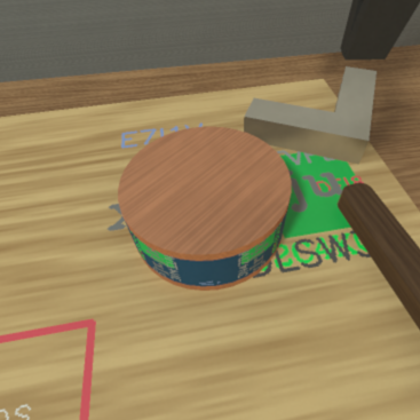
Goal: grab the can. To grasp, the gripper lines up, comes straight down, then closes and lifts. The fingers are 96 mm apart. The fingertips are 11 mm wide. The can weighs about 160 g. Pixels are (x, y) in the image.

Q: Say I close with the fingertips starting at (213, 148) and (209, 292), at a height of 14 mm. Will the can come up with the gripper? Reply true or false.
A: true
